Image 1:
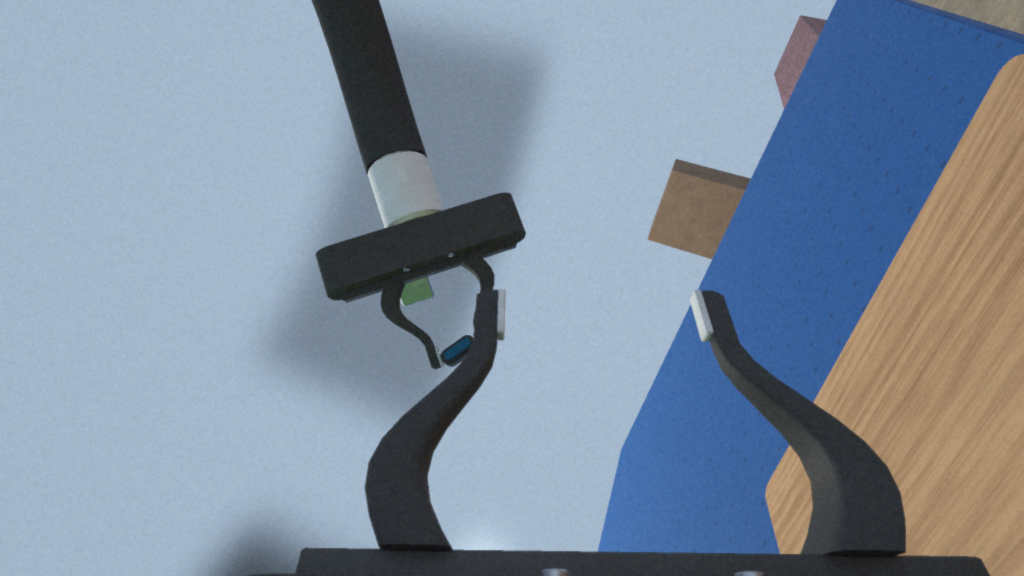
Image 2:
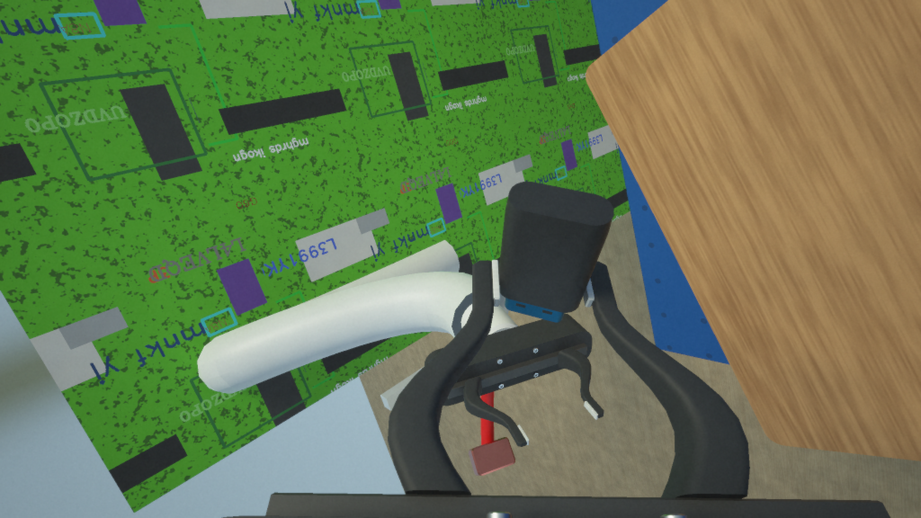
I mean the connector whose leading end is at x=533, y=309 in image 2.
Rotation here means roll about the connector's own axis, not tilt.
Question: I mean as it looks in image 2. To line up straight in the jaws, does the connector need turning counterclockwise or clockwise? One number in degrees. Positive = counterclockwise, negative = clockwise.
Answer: 17
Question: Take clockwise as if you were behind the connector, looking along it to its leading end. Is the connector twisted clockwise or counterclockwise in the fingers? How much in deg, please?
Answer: 17° clockwise
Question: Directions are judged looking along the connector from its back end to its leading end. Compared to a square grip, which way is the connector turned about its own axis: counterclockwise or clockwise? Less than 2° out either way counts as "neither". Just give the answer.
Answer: clockwise
